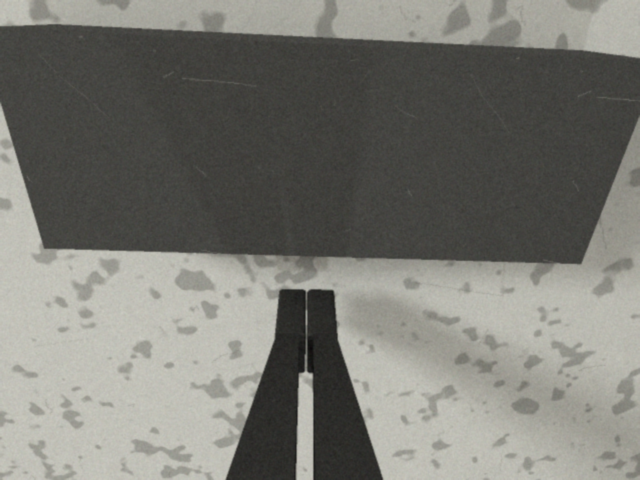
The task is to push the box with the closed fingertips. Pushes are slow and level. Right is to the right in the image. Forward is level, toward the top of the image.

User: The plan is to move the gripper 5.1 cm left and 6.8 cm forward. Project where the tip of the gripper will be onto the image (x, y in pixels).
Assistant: (73, 65)

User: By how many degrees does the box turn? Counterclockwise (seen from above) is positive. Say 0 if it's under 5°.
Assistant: -30
